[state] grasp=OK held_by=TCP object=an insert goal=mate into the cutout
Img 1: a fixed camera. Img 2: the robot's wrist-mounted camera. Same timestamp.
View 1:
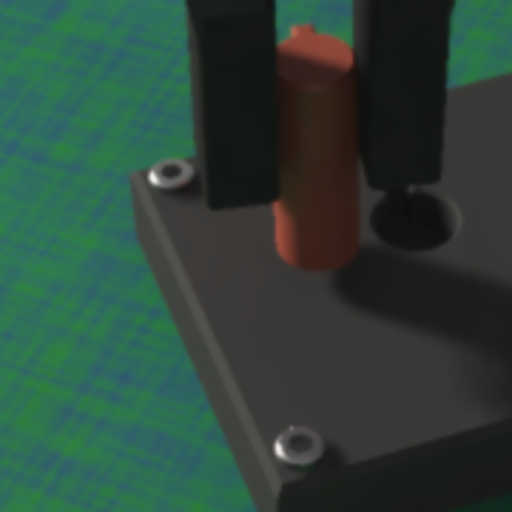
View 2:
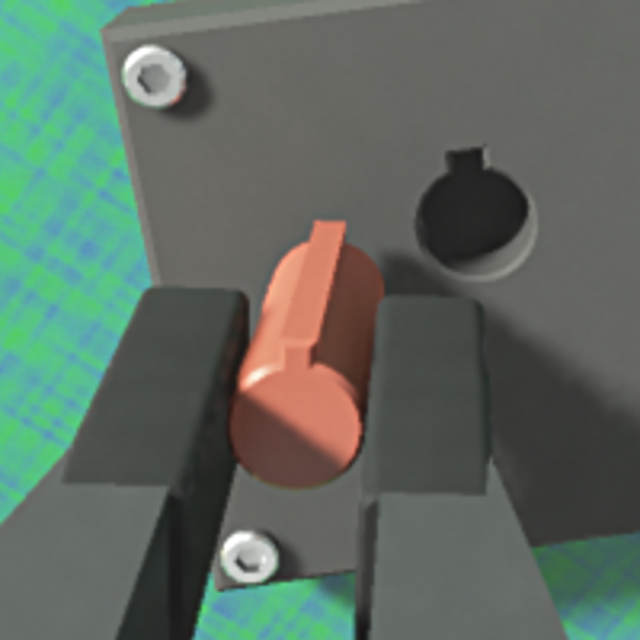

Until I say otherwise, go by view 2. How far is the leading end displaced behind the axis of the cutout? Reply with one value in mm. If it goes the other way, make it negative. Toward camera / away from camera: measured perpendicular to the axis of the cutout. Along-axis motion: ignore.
7.7
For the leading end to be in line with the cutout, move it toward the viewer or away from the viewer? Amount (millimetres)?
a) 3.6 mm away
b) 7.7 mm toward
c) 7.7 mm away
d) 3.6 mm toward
b
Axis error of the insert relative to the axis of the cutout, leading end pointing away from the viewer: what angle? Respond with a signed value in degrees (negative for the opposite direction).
1
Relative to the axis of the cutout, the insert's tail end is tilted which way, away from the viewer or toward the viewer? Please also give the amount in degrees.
1° toward
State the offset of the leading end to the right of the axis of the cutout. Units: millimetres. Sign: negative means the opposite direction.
-15.6
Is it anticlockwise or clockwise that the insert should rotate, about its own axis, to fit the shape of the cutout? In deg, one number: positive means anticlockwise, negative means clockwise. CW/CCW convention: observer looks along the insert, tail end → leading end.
11
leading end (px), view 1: (318, 245)
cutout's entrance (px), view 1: (415, 219)
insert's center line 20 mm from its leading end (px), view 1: (314, 142)
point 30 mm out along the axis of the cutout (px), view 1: (419, 66)
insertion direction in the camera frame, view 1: [0.08, 0.70, 0.71]
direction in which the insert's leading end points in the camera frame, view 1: [0.08, 0.72, 0.69]
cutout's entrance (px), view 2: (476, 224)
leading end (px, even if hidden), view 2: (328, 291)
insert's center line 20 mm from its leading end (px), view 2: (311, 361)
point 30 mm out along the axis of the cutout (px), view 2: (482, 328)
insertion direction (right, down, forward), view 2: [-0.05, -0.25, 0.97]
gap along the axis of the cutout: 4.3 mm
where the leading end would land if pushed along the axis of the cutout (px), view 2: (331, 277)
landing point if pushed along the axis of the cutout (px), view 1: (319, 265)
